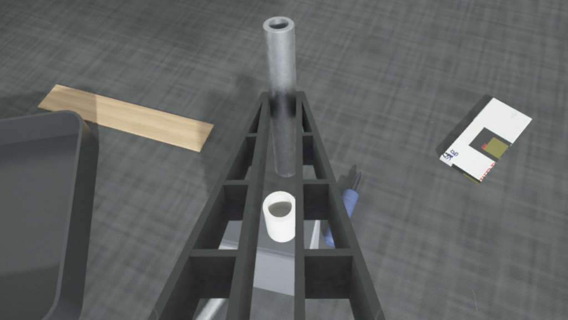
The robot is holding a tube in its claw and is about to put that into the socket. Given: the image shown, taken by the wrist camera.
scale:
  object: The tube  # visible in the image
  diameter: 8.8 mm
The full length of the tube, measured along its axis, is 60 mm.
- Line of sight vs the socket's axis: 26.4 degrees
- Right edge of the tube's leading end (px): [298, 167]
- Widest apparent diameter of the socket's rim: 24 px
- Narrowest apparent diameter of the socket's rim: 22 px
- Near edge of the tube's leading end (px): [287, 177]

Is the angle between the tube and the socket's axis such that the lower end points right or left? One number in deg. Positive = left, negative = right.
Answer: 0.9
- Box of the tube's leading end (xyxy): [275, 160, 298, 177]
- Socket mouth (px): [279, 206]
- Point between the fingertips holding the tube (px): [283, 103]
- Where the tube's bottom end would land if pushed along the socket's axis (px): [289, 211]
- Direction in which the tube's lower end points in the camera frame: [0.04, 0.68, 0.73]
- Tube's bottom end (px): [286, 168]

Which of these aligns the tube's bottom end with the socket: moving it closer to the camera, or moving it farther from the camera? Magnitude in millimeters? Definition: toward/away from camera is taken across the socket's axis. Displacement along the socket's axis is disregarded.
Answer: 3.0 mm farther
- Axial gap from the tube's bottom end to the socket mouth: 37.9 mm

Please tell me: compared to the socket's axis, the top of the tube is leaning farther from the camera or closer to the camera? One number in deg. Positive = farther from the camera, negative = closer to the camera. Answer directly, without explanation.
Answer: 10.4

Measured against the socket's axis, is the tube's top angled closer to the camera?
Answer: No

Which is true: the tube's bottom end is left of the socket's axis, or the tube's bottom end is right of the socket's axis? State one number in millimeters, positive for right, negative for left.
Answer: 4.4

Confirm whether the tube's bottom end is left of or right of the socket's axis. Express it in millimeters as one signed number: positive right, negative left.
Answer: 4.4
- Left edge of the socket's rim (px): [267, 207]
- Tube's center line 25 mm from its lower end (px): [283, 119]
